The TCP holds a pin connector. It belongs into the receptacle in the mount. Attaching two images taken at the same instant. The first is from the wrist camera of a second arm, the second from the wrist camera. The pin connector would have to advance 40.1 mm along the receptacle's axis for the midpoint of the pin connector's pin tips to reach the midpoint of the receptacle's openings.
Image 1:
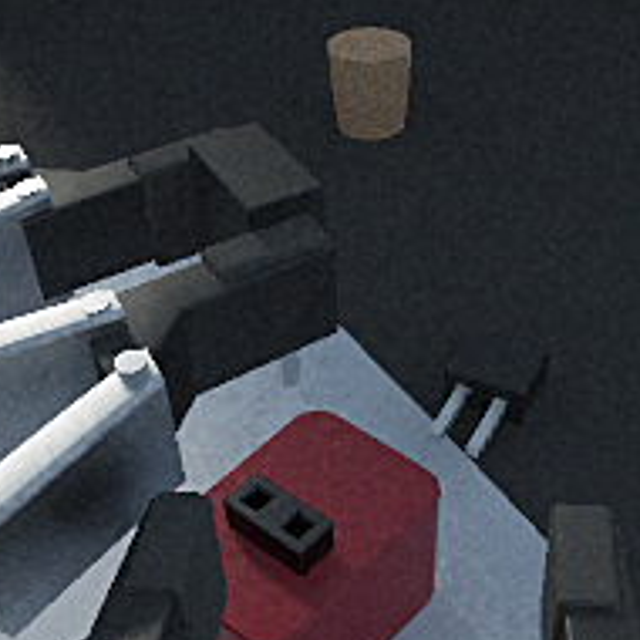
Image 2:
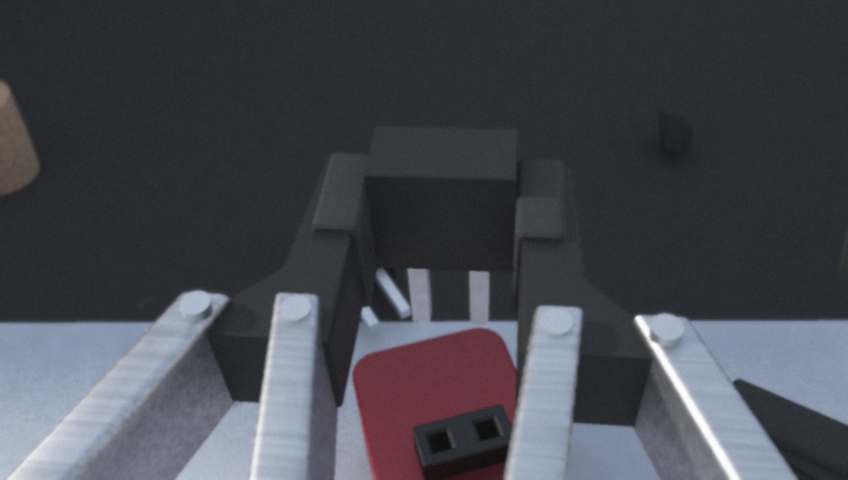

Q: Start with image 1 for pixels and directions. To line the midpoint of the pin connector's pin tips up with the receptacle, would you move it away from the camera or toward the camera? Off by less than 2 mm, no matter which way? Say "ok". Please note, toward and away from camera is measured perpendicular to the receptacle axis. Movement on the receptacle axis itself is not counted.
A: toward
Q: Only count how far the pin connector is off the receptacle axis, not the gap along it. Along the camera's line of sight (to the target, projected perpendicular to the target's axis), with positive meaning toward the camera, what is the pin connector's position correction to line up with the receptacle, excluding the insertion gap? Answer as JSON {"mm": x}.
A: {"mm": 3.9}
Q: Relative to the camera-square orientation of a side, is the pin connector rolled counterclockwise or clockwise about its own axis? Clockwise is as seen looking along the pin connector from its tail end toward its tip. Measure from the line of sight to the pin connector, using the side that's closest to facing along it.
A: counterclockwise
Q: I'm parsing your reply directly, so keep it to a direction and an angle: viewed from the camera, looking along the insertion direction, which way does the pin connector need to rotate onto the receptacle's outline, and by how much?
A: counterclockwise 21°
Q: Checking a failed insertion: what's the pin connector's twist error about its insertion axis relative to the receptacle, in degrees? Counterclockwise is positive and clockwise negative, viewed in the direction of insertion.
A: -21°
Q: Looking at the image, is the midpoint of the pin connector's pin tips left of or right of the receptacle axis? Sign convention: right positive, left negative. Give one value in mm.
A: +3.0
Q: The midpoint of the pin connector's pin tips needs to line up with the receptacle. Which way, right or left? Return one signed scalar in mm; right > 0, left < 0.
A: -3.0
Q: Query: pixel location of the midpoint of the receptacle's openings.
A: (277, 510)
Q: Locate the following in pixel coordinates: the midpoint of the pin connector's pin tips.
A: (274, 361)
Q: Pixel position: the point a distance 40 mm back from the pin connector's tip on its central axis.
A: (254, 186)
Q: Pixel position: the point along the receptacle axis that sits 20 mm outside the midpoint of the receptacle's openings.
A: (269, 448)
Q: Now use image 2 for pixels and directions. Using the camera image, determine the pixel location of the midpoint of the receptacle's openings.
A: (463, 433)
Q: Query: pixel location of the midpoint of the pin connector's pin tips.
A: (450, 316)
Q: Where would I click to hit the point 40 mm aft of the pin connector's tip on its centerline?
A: (444, 172)
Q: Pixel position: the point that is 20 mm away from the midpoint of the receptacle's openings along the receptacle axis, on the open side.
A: (462, 387)
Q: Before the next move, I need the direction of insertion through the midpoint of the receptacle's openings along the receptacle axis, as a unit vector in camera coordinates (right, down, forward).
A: [0.05, 0.69, 0.72]
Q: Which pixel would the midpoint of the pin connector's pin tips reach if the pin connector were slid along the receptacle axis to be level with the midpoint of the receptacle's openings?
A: (454, 418)
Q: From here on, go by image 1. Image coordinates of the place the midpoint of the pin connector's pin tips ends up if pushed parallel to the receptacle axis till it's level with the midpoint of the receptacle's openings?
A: (288, 495)
